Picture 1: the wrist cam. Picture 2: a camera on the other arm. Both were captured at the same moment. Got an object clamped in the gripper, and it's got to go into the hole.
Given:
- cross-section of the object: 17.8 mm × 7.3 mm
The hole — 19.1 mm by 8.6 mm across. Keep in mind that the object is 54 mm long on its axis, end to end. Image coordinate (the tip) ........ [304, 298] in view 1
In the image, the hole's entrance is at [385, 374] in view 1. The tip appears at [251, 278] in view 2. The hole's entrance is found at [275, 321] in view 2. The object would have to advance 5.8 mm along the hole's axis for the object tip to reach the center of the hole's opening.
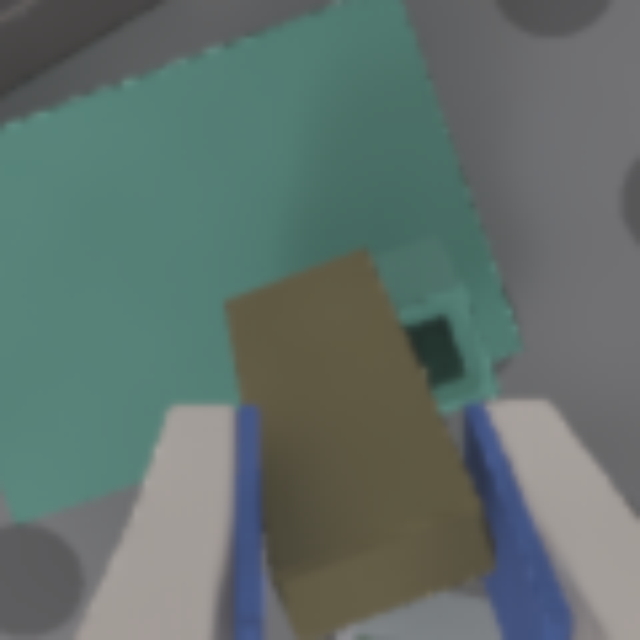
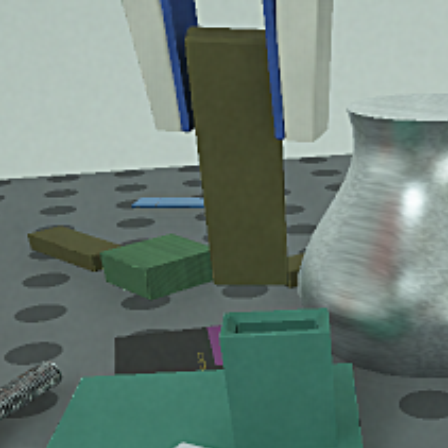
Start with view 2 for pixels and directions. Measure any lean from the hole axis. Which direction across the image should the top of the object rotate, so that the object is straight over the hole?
Left
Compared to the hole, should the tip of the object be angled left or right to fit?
Right.
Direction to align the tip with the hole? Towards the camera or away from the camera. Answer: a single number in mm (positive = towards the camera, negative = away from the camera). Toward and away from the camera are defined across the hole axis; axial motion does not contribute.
14.0
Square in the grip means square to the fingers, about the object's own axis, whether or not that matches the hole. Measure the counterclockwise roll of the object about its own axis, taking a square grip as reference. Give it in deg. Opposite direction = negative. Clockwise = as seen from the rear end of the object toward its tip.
20
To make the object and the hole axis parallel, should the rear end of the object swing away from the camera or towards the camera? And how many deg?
Away, 12 degrees
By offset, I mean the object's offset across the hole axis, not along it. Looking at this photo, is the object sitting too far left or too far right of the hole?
It's sitting too far left.
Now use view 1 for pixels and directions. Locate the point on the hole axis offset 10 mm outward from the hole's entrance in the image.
[391, 400]
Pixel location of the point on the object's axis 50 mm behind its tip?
[381, 549]
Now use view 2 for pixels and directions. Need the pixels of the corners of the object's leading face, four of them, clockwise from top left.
[217, 272], [285, 272], [285, 285], [216, 285]
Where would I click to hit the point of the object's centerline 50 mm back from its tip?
[233, 54]
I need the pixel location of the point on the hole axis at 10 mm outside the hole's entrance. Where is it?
[271, 279]
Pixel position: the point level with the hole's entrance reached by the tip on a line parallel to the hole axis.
[254, 301]
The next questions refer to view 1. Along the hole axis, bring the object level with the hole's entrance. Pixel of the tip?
[304, 286]
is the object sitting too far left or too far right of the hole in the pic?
too far left
